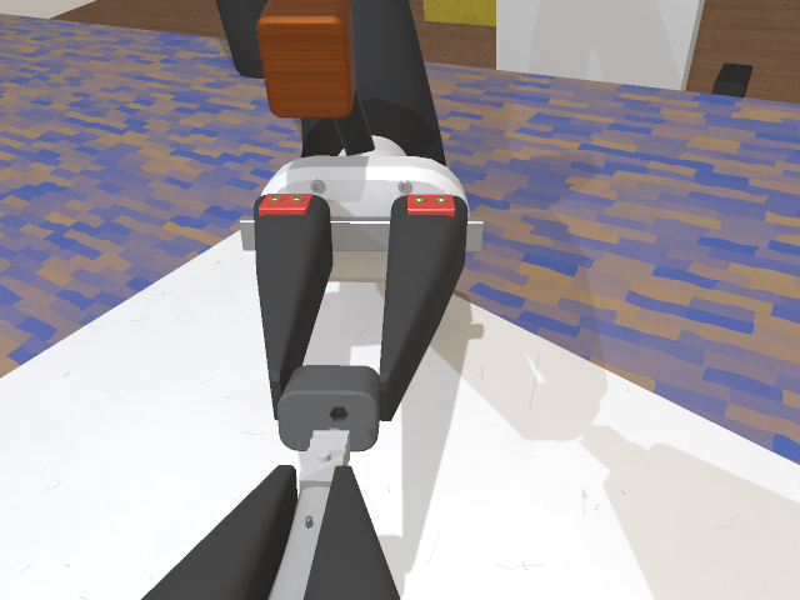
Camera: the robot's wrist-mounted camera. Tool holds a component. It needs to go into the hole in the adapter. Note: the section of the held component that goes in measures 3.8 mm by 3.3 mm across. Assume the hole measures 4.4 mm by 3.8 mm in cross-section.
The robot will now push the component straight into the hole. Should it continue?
Yes. It's lined up and straight, so slide it straight in.
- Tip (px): (334, 434)
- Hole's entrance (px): (339, 415)
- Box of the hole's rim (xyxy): [330, 407, 348, 422]
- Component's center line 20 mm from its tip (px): (321, 487)

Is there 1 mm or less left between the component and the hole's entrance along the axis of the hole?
No
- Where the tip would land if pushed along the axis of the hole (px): (339, 415)
